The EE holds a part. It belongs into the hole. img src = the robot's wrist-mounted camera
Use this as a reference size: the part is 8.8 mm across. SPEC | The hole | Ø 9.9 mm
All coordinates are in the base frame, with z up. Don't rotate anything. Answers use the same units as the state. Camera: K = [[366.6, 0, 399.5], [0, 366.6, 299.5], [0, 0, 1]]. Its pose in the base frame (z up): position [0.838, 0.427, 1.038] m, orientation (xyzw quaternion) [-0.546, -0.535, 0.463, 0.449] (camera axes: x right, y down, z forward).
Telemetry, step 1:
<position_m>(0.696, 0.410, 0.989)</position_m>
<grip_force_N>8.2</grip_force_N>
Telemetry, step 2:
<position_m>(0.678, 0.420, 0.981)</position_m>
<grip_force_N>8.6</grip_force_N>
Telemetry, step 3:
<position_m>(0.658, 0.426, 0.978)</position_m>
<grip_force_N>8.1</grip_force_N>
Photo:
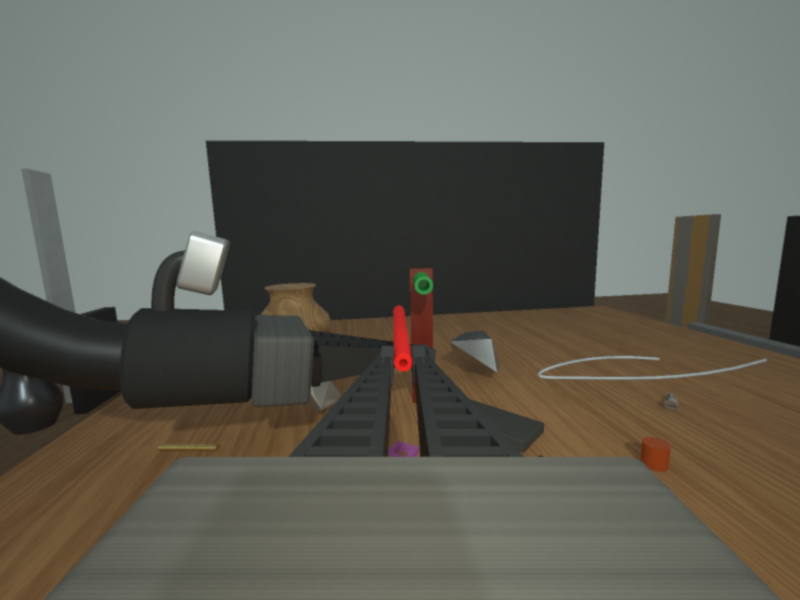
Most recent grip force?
8.1 N
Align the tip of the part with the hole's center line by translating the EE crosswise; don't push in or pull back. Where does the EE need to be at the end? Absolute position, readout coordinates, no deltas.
(0.658, 0.448, 0.994)
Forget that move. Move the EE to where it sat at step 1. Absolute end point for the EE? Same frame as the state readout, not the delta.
(0.696, 0.410, 0.989)
